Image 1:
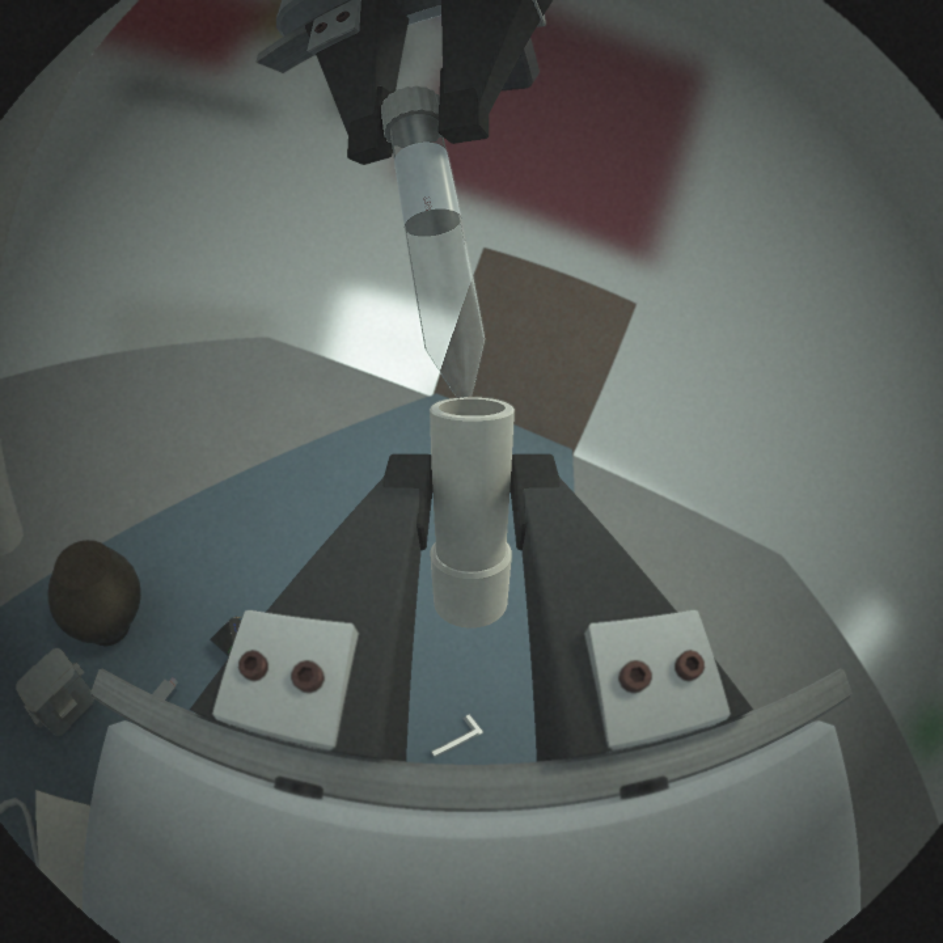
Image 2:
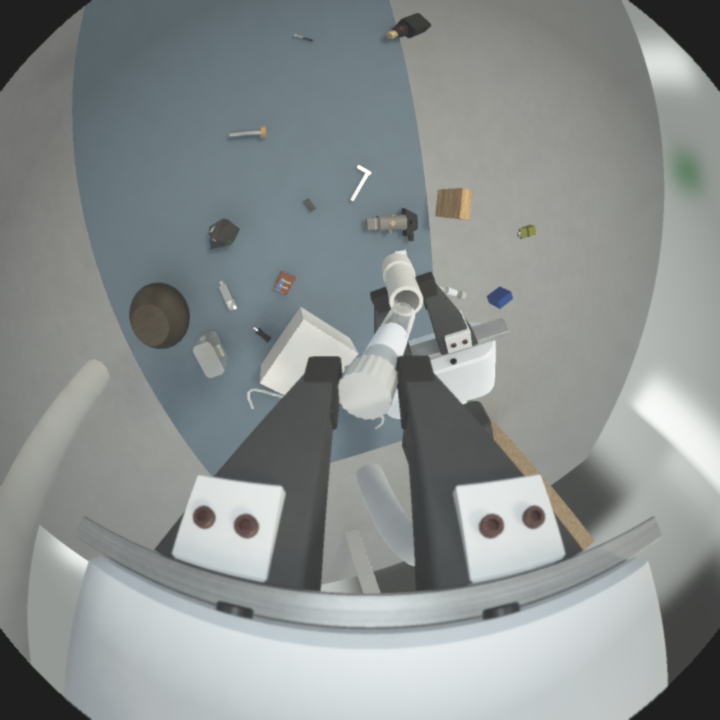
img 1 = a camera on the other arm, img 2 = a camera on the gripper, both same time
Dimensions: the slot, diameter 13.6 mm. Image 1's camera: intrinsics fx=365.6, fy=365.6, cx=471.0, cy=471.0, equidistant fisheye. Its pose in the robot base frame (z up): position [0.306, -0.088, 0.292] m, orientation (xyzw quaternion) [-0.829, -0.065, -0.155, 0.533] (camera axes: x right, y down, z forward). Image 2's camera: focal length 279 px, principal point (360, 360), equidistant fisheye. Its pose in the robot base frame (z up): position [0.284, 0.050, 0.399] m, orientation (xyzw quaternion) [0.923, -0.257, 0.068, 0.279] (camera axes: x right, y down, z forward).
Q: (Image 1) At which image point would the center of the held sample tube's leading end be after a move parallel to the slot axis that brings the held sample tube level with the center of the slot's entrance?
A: (464, 409)
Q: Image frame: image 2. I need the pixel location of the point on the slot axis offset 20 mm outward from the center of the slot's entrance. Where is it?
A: (411, 321)
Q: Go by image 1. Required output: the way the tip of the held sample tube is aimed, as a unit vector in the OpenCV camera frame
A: [0.17, 0.97, 0.18]
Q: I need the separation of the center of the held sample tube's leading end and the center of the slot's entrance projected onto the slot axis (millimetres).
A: 2
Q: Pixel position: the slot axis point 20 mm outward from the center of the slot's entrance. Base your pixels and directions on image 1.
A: (472, 308)
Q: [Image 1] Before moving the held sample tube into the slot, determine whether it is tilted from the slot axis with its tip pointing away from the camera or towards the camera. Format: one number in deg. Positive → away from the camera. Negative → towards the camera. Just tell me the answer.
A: -15
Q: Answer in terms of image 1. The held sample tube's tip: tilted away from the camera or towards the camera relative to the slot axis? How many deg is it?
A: 15 deg towards
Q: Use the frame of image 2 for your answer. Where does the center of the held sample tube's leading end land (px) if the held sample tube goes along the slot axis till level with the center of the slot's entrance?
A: (404, 305)
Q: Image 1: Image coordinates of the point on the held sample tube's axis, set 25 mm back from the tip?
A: (443, 279)
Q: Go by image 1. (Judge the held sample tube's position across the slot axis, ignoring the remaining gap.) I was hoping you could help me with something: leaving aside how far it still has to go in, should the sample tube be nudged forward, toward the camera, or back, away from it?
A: back
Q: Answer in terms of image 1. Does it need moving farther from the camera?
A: Yes.
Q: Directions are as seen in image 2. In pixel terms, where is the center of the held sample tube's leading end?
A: (405, 308)
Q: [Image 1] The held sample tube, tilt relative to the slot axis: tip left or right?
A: right
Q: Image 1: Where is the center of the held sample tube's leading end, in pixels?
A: (464, 397)
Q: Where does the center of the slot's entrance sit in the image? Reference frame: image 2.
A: (406, 301)
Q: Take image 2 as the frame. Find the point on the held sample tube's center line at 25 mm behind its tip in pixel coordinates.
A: (397, 325)
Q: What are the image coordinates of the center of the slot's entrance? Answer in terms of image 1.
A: (472, 406)
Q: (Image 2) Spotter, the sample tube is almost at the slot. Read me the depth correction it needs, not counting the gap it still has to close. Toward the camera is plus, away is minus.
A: +2 mm
